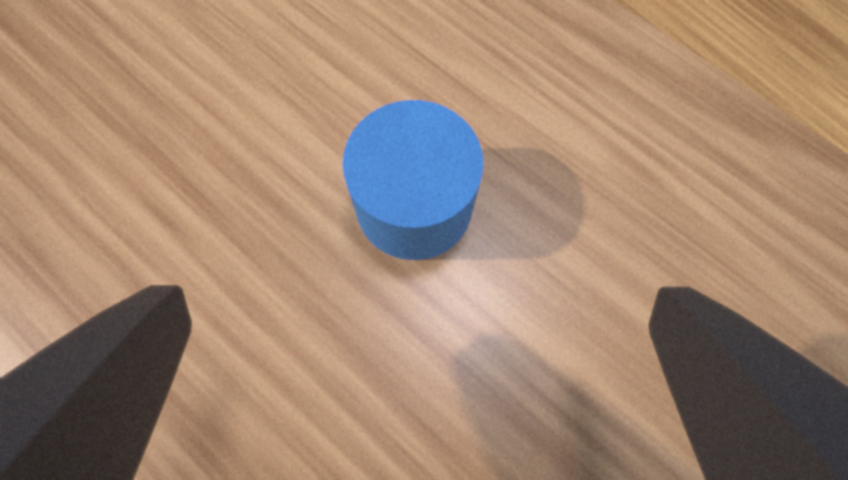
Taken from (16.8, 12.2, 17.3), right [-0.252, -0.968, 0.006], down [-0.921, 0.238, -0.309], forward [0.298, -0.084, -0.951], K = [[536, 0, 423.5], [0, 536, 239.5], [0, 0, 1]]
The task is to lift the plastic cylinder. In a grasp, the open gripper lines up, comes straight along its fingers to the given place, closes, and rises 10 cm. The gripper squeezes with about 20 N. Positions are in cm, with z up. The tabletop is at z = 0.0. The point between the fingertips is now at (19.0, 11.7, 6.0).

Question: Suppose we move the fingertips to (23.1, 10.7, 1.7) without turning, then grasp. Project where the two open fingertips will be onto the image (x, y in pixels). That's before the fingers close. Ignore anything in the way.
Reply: (259, 198) and (575, 200)

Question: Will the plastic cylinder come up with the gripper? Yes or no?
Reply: Yes
